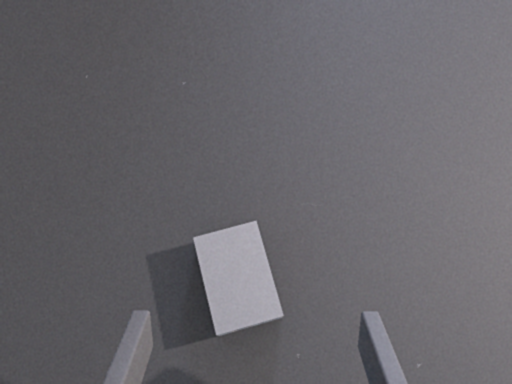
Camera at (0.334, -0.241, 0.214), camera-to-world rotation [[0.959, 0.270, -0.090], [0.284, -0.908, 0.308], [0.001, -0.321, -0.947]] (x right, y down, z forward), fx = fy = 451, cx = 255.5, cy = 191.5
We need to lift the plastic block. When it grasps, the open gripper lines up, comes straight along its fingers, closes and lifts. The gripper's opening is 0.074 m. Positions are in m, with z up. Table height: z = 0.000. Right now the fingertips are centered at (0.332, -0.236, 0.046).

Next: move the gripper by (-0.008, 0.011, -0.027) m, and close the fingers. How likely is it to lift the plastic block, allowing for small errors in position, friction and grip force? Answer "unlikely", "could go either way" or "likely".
could go either way

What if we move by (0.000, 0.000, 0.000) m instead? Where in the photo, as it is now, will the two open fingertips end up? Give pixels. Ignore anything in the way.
(152, 328) and (359, 329)

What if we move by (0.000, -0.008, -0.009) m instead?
(150, 349) and (349, 350)
